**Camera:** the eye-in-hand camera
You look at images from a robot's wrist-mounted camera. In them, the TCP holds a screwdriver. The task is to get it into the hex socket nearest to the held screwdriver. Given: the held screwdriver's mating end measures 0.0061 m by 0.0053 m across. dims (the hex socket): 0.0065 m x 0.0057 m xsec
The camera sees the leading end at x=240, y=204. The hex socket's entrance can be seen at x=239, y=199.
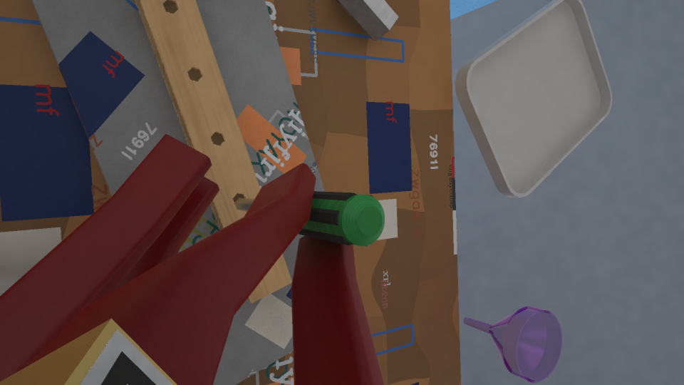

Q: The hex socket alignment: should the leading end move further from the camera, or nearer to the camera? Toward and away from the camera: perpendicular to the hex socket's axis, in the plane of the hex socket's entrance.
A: further

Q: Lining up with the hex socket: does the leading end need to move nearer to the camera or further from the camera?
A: further

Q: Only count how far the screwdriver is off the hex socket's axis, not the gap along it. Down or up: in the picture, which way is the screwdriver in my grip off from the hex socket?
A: down

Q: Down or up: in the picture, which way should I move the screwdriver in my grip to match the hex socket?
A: up

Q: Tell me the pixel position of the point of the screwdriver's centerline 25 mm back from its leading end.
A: x=260, y=206

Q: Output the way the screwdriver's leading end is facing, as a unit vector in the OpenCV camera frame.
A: [-0.51, -0.02, 0.86]

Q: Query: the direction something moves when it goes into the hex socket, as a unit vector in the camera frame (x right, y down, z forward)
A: [-0.51, -0.02, 0.86]

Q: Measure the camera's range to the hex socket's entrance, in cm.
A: 22.6 cm

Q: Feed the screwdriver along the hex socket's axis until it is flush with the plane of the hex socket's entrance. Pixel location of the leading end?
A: x=233, y=203
